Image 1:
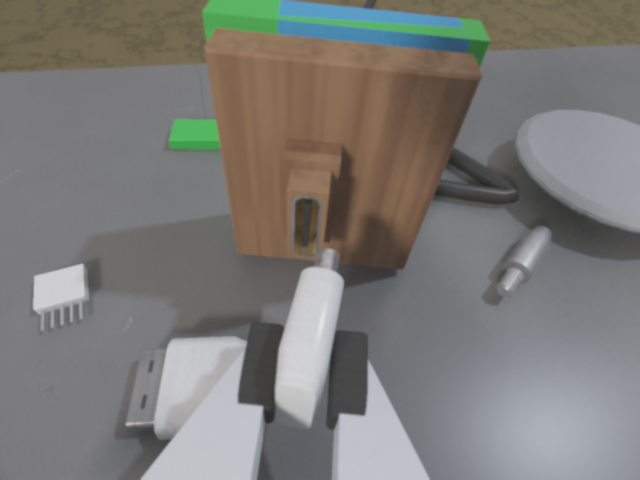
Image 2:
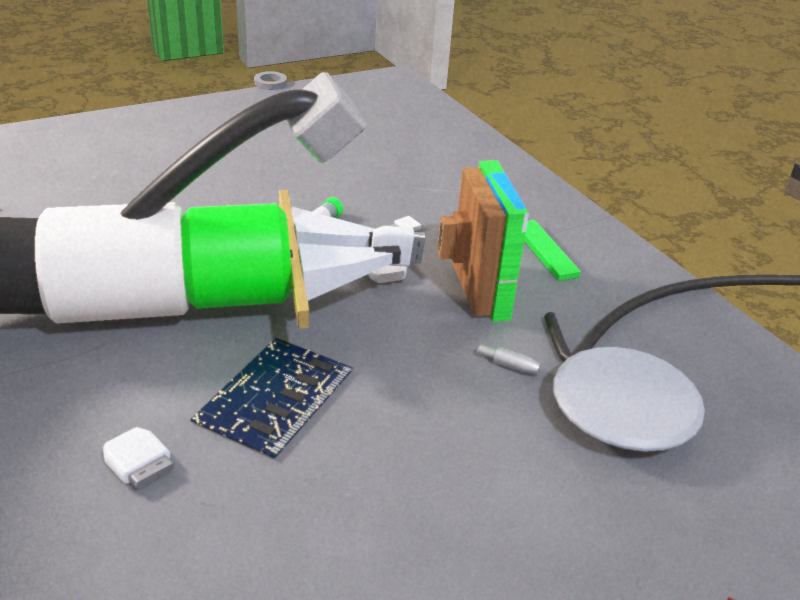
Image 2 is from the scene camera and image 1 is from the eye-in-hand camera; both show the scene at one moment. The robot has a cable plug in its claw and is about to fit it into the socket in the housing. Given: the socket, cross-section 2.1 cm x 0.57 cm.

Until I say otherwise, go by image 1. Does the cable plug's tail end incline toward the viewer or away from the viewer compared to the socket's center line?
toward
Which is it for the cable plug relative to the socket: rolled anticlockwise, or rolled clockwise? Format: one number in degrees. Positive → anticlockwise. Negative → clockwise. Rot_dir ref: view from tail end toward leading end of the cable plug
0
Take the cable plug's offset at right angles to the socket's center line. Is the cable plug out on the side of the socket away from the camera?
Yes
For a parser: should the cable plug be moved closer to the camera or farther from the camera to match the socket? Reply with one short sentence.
It should be moved closer to the camera.
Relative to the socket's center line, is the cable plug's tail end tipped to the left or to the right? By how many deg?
left, 7°
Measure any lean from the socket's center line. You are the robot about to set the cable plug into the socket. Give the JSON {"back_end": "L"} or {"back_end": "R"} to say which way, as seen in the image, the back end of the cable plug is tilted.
{"back_end": "L"}
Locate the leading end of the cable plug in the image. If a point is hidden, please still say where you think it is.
(325, 277)
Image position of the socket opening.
(305, 229)
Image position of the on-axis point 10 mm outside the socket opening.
(301, 261)
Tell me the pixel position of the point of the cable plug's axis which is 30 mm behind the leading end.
(294, 406)
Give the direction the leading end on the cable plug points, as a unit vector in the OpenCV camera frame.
[0.19, -0.70, 0.68]
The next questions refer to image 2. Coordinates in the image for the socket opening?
(440, 238)
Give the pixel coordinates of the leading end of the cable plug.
(423, 248)
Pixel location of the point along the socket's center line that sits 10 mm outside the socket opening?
(424, 239)
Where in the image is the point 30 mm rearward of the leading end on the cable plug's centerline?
(373, 245)
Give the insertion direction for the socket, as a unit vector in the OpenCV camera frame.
[0.98, -0.07, 0.18]
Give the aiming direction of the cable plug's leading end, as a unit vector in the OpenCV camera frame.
[0.99, 0.06, 0.12]
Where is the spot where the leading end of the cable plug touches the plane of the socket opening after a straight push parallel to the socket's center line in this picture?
(442, 247)
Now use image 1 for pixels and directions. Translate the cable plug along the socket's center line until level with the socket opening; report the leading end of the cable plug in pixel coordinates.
(328, 238)
